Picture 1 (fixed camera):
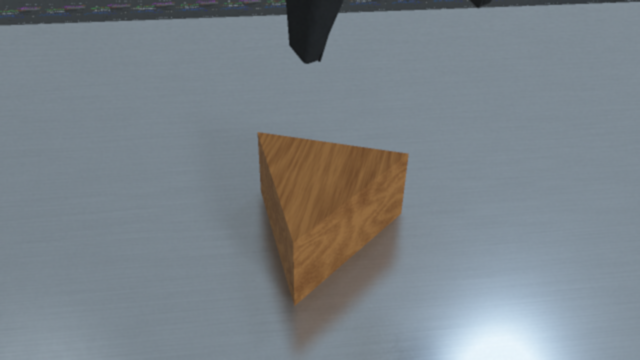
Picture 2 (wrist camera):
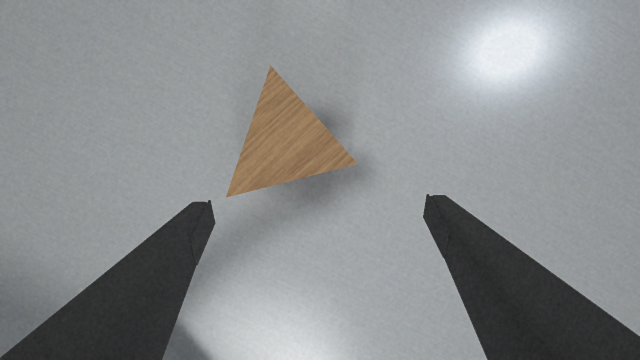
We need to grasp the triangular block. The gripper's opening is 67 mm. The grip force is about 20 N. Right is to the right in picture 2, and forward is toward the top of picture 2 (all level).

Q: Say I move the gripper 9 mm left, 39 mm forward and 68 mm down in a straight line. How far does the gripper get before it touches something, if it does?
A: All the way
